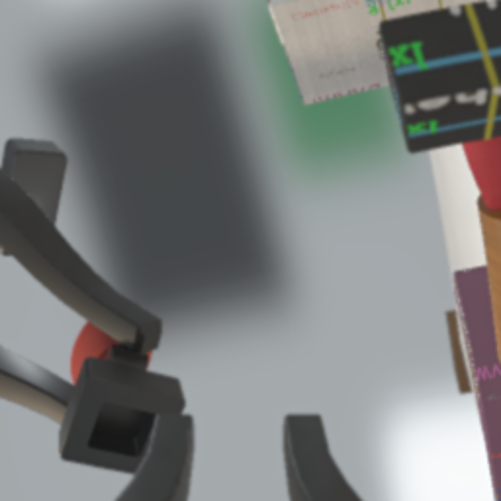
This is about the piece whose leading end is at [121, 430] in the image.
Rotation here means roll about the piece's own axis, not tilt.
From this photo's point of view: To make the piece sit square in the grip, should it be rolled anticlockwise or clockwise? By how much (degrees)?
8° anticlockwise

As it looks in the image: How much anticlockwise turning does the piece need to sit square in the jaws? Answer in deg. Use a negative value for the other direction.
8
